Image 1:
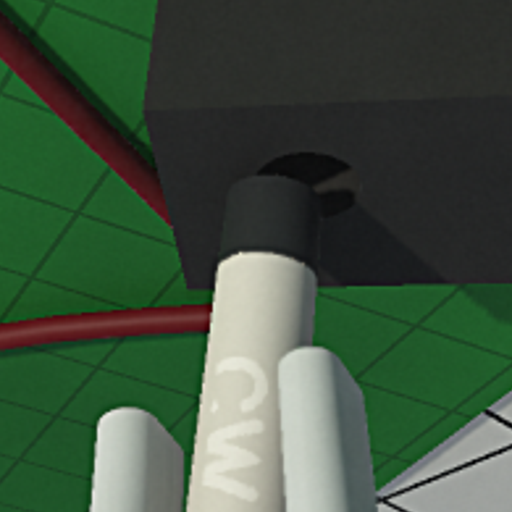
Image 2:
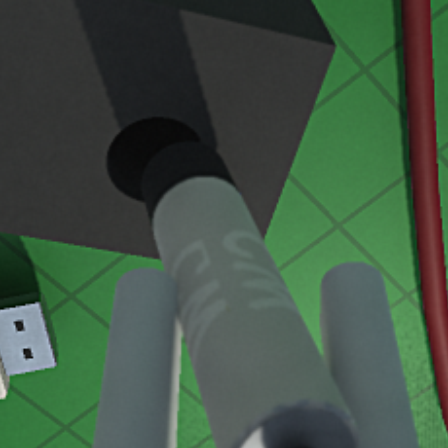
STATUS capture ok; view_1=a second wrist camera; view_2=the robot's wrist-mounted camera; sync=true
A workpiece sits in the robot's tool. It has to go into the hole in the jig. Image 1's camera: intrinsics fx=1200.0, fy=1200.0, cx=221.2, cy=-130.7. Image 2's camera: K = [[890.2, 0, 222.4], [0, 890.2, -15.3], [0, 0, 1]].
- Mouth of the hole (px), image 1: [307, 186]
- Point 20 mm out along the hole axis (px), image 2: [165, 270]
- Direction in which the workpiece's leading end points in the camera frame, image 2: [-0.23, -0.27, 0.94]
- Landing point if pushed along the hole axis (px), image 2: [183, 171]
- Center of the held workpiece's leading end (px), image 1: [274, 196]
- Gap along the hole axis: 1.8 mm
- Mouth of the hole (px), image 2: [156, 160]
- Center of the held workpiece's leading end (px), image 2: [184, 180]
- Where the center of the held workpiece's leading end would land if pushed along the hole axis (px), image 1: [275, 183]
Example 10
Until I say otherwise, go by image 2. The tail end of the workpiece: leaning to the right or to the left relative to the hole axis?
Right
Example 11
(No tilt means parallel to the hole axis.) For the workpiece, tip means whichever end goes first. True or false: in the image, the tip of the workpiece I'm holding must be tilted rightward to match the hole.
True
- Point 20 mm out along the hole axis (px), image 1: [308, 354]
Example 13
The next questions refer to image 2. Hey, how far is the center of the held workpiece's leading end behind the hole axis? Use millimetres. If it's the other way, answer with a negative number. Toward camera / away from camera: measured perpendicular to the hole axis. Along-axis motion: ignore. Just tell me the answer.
2.0
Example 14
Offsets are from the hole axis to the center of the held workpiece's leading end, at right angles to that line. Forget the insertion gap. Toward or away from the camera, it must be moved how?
Toward the camera
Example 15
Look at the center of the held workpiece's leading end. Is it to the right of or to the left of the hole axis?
Right
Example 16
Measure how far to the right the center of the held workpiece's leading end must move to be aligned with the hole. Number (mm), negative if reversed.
-3.1
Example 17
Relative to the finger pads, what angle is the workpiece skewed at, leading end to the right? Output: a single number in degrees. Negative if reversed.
-14
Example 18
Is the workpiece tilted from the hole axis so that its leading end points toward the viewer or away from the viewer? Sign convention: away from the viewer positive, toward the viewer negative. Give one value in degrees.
5
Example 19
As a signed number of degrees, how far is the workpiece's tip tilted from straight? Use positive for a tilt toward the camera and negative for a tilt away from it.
-5°
